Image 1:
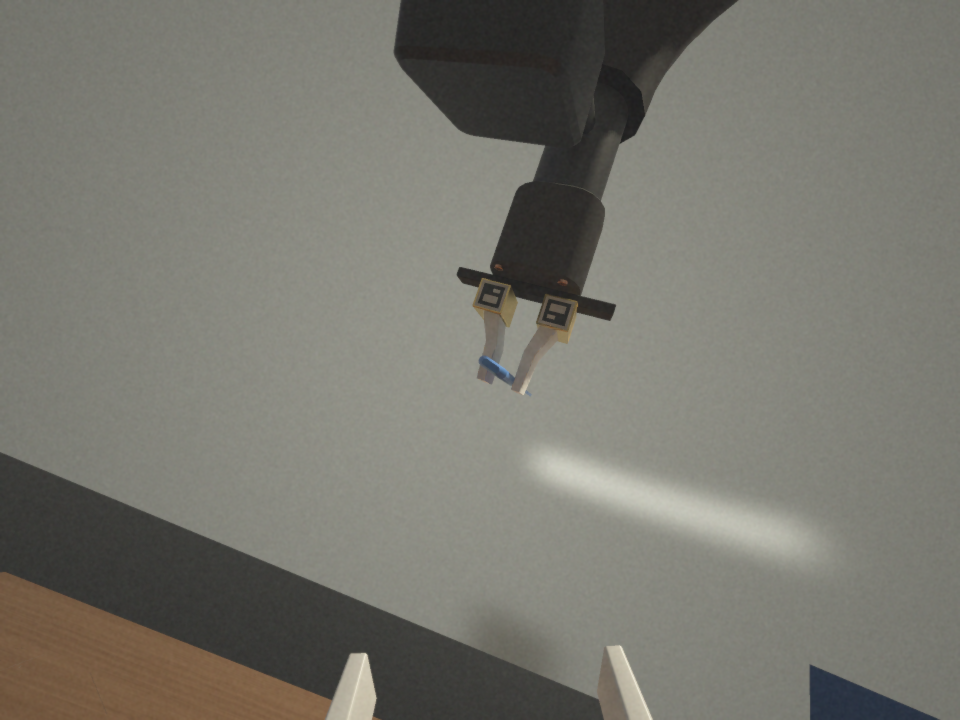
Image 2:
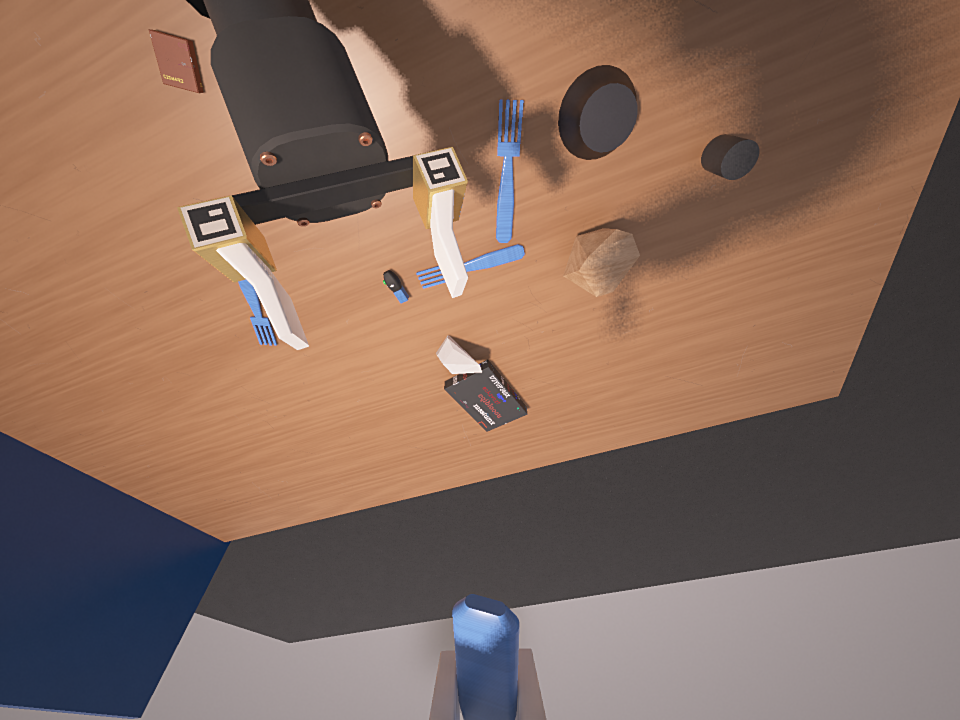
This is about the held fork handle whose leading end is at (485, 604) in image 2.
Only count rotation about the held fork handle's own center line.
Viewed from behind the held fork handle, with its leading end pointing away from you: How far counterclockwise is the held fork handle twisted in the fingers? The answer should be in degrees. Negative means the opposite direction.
17
